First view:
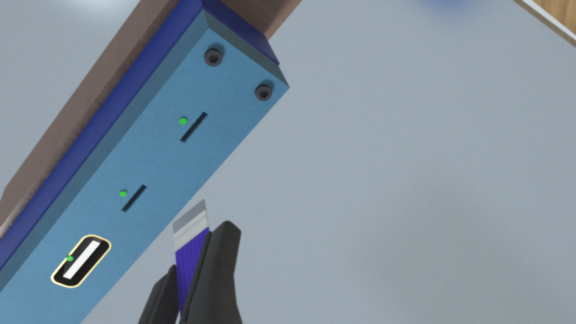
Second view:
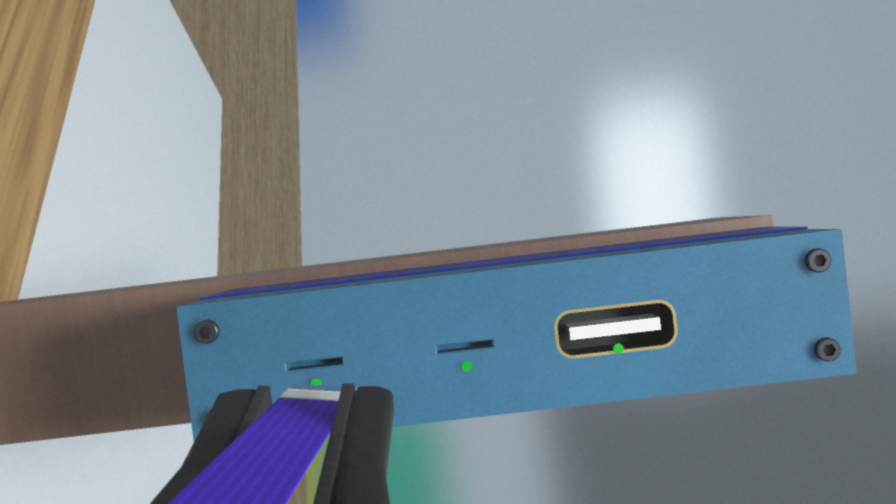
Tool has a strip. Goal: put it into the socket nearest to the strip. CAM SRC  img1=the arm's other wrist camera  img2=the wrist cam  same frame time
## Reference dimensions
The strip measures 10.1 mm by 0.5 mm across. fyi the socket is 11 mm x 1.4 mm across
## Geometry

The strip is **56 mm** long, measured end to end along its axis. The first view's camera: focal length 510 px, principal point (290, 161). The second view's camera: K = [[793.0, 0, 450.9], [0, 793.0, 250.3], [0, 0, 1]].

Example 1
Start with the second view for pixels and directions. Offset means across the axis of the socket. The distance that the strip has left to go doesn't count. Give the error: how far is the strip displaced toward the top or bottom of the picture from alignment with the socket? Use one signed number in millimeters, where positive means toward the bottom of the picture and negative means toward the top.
-1.4 mm

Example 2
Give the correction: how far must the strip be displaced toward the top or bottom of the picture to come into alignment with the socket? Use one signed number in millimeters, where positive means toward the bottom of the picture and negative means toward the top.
+1.4 mm

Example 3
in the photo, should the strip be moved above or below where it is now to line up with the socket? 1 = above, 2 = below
2

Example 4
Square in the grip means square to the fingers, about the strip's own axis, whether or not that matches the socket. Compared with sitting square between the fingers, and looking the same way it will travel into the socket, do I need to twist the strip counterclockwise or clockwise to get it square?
counterclockwise

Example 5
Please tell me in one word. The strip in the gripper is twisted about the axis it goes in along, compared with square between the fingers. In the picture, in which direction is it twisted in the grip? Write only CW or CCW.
CW

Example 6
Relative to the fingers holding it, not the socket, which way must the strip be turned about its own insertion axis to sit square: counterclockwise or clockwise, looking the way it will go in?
Counterclockwise

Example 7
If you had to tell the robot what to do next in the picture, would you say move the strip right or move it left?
I'd say move it left.

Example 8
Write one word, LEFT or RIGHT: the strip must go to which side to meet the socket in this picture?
LEFT

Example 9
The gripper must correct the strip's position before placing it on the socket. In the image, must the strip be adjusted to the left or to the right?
To the left

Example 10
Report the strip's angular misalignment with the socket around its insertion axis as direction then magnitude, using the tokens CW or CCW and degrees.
CW 10
